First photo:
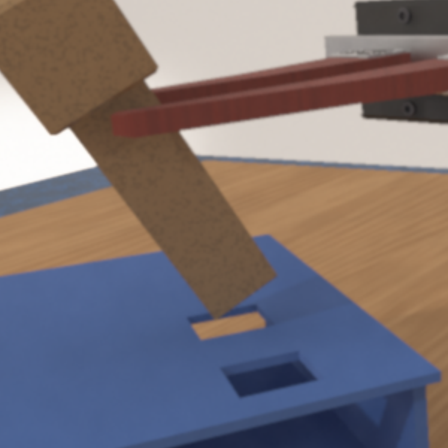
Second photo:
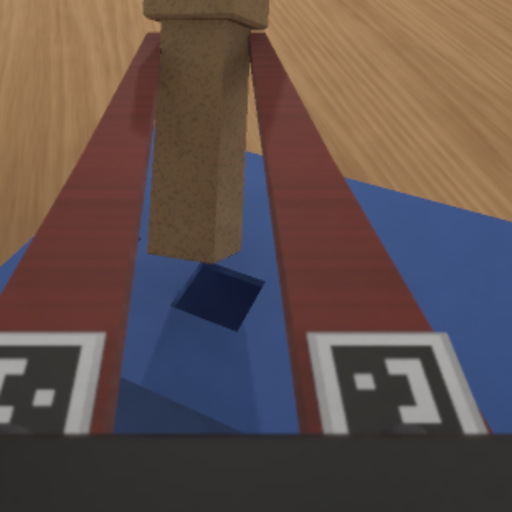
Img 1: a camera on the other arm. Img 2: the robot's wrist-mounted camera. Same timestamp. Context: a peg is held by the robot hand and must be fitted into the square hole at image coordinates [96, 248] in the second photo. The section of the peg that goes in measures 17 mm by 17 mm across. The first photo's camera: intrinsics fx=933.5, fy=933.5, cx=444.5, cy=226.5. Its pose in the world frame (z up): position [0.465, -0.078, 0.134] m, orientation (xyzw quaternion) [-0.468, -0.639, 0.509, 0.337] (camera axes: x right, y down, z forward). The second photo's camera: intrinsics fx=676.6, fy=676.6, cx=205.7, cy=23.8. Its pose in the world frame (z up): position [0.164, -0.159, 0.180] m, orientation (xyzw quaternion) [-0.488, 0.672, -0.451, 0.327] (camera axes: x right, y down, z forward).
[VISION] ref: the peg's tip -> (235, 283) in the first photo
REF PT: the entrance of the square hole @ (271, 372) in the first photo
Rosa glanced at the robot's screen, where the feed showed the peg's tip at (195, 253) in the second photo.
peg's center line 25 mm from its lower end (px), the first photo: (177, 203)
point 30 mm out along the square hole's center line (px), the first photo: (257, 233)
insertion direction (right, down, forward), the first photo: [0.04, 0.97, 0.26]
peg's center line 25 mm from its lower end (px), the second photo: (200, 147)
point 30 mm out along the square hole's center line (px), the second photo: (88, 151)
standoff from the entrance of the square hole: 10.9 mm
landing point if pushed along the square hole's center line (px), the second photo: (195, 288)
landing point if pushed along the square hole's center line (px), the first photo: (240, 327)
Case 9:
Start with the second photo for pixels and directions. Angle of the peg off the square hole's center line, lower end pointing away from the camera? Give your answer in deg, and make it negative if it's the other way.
-29
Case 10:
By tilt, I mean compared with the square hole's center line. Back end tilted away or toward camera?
away
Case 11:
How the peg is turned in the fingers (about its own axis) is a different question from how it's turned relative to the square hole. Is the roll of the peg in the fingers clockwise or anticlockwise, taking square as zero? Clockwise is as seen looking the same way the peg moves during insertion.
clockwise
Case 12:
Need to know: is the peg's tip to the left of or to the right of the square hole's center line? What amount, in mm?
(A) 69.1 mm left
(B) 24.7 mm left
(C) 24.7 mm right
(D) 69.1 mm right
C
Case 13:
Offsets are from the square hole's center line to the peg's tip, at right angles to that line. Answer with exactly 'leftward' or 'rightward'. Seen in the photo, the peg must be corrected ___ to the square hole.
leftward
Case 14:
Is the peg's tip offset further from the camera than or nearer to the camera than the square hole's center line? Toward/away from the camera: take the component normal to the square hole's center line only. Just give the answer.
nearer
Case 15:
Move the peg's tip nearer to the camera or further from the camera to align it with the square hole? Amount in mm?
17.3 mm further
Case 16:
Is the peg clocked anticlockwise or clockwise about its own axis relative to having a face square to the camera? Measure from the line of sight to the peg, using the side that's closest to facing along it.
clockwise
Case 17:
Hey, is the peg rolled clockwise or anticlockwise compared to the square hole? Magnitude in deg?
2° anticlockwise
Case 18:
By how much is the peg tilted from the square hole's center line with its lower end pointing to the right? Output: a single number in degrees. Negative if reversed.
-6
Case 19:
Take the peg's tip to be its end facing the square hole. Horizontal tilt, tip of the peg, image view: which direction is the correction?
Right
